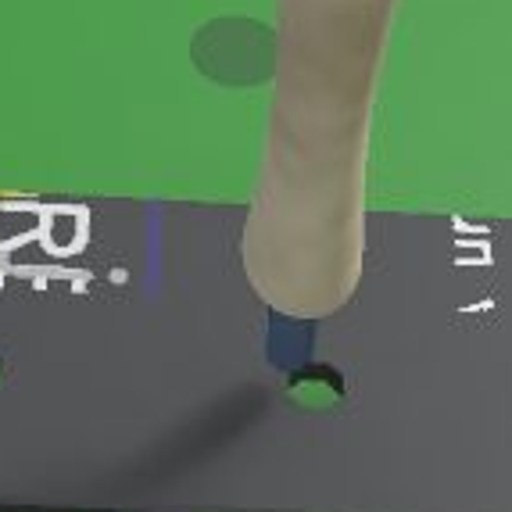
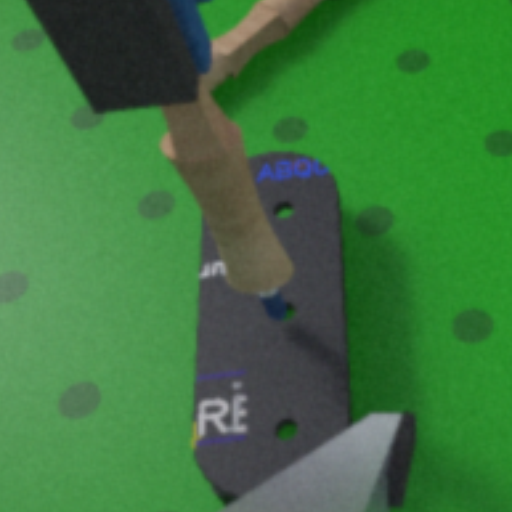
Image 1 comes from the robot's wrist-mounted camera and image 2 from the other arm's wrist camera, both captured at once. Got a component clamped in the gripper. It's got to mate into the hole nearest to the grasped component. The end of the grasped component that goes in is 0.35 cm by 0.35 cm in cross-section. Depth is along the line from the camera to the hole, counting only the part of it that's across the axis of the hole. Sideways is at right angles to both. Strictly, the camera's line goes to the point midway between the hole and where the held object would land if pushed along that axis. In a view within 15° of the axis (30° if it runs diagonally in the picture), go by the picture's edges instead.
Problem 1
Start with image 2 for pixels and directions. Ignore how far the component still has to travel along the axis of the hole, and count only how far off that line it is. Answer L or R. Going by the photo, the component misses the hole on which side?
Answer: L

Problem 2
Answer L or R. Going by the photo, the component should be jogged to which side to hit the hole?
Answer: R

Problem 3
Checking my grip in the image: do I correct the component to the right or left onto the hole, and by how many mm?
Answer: Right, 1.3 mm

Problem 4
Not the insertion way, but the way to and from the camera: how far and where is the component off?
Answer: 2.0 mm too close to the camera

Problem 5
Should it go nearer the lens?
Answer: No

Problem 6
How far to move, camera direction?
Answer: 2.0 mm away from the camera.
